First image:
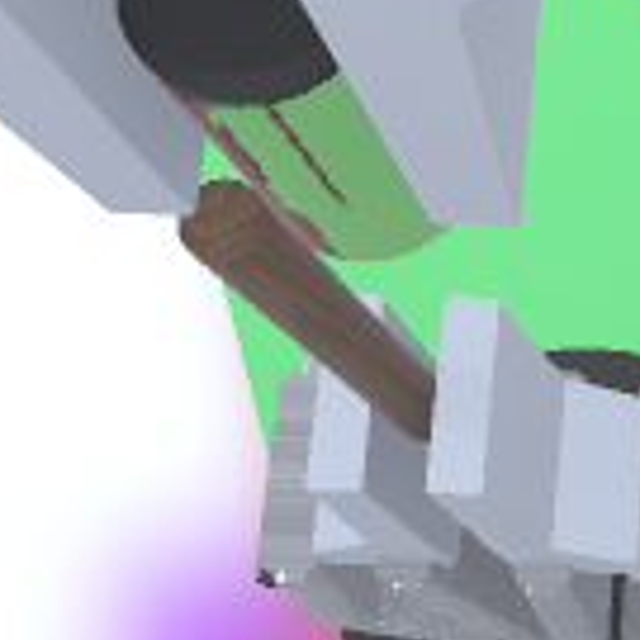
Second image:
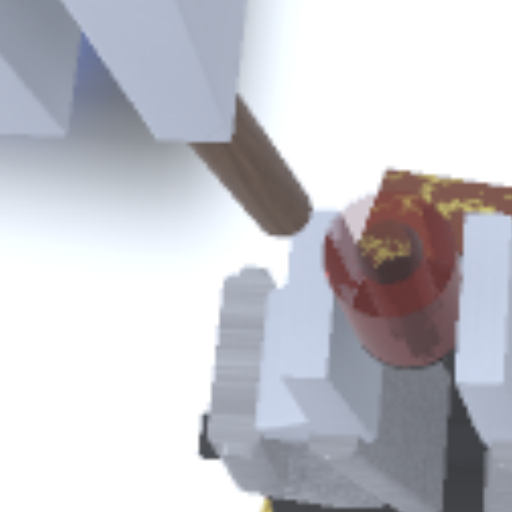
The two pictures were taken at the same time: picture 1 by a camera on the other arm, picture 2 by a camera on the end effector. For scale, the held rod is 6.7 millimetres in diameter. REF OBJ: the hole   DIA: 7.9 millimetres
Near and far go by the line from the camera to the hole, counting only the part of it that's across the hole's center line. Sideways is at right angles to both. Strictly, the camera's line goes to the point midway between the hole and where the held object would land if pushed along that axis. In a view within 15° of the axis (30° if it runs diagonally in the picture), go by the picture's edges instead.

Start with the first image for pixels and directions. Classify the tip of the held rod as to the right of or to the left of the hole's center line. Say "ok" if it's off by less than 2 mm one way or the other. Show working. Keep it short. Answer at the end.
Tip at (222, 221), hole at (375, 162)
Gap along the axis ≈ 3.3 mm
Pushed straight in, it lands at (205, 204)
Its miss has a component of 166.2 px to the left
Scale that way ≈ 13.54 px/mm
Offset = 166.2 / 13.54 = 12.3 mm
So: left
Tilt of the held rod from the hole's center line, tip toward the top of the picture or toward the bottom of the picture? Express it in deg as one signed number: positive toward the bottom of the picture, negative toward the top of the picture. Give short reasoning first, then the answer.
Tip at (222, 221)
50 mm back along its center line: (387, 376)
If it were straight, that would be at (398, 403)
The difference has a component of 27.7 px toward the top of the picture
At about 9.43 px/mm, that's 27.7 / 9.43 = 2.9 mm
Its rear end leans asin(2.9 / 50) = 3° that way, so its tip points toward the bottom of the picture
So: 3
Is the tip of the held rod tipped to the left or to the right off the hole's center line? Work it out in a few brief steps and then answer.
Tip at (222, 221)
50 mm back along its center line: (387, 376)
If it were straight, that would be at (398, 403)
The difference has a component of 12.8 px to the left
At about 9.74 px/mm, that's 12.8 / 9.74 = 1.3 mm
Its rear end leans asin(1.3 / 50) = 1° that way, so its tip points to the right
So: right
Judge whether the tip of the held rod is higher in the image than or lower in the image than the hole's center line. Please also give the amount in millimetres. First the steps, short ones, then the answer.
Tip at (222, 221), hole at (375, 162)
Gap along the axis ≈ 3.3 mm
Pushed straight in, it lands at (205, 204)
Its miss has a component of 39.7 px toward the bottom of the picture
Scale that way ≈ 12.73 px/mm
Offset = 39.7 / 12.73 = 3.1 mm
So: lower, 3.1 mm
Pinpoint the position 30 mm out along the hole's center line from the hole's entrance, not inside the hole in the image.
(468, 298)
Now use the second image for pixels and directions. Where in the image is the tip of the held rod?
(283, 209)
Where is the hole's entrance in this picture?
(389, 252)
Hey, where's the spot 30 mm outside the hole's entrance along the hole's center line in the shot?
(355, 160)
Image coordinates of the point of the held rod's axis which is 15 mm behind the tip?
(253, 170)
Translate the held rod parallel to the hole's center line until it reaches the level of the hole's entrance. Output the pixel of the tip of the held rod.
(288, 219)
